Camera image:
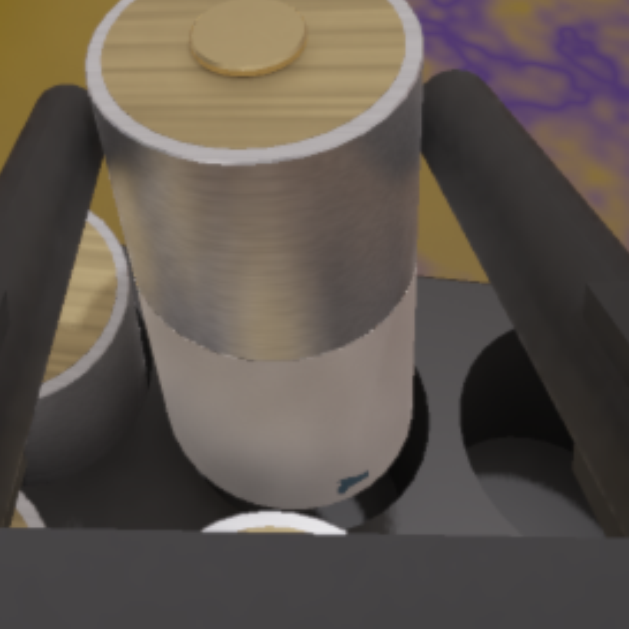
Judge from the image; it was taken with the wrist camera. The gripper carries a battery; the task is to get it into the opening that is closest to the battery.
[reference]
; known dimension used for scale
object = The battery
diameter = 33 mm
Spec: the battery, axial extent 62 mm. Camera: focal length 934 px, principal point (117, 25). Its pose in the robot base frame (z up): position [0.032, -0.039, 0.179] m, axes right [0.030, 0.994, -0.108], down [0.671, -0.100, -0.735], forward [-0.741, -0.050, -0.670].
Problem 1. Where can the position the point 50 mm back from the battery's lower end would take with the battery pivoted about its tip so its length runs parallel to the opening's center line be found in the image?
(292, 153)
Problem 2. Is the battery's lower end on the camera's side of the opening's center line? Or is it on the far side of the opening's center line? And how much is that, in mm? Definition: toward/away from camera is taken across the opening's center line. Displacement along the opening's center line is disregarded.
Camera's side, 2.4 mm
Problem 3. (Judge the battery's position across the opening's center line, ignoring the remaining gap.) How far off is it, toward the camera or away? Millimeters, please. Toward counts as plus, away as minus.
+2.4 mm
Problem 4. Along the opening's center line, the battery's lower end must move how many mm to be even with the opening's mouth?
7.8 mm
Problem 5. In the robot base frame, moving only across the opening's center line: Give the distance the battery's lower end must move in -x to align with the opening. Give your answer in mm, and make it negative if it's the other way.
2.0
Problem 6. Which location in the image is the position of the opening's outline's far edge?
(303, 290)
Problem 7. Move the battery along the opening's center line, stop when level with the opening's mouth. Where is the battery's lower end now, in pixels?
(285, 414)
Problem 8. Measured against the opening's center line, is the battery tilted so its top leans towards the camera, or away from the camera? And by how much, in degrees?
Away, 5 degrees
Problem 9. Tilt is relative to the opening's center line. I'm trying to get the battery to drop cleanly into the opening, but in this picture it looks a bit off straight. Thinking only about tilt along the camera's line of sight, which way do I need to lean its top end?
Toward the camera
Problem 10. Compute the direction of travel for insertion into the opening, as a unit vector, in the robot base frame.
[0.00, 0.00, -1.00]
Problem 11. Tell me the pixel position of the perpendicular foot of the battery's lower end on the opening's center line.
(300, 373)
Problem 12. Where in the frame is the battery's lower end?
(286, 388)
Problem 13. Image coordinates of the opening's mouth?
(299, 399)
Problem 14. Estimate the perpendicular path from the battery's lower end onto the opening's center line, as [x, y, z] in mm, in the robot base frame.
[-2.0, 2.4, 0.0]
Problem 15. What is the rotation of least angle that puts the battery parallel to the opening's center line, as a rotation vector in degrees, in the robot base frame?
[-3, 6, 0]
